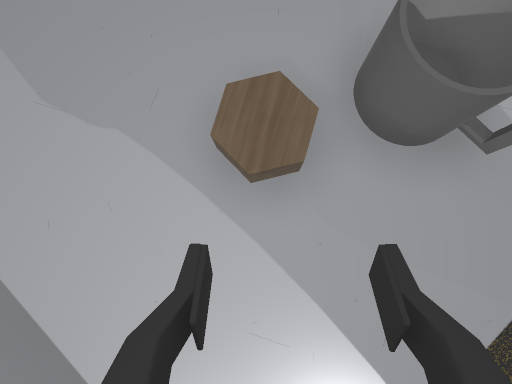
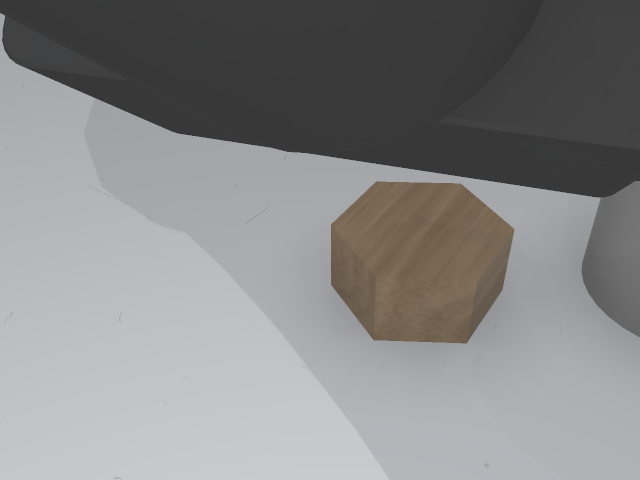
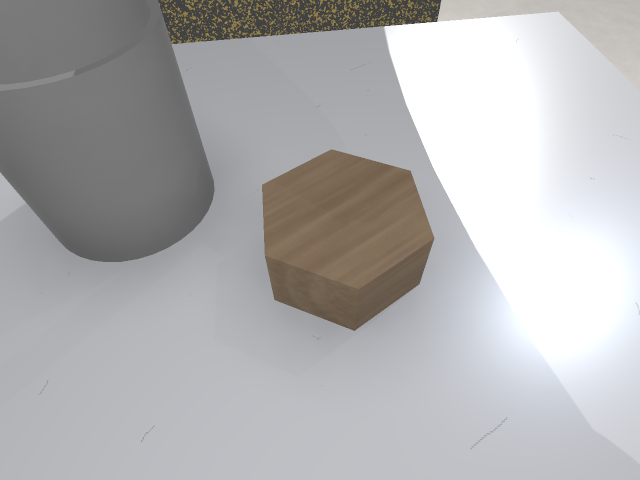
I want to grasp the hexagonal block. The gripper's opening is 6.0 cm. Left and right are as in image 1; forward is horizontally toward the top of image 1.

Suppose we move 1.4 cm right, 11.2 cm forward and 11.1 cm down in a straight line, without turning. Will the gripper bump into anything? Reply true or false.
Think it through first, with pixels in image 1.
Path of the gripper's tip: (291, 259) to (296, 96)
Height above the table: 13.4 cm to 2.3 cm
After 13.1 cm, a finger hits the hexagonal block at (243, 123).
Answer: true
